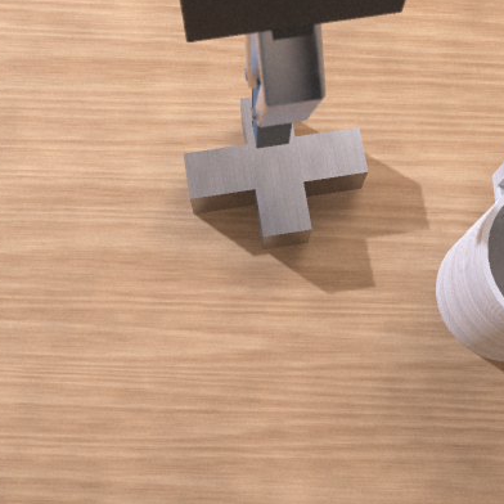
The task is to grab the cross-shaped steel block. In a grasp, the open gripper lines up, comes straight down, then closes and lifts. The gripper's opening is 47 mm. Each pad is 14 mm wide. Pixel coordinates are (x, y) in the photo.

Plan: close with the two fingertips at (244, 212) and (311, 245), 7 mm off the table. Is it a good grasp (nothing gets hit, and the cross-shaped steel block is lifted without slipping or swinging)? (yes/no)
no
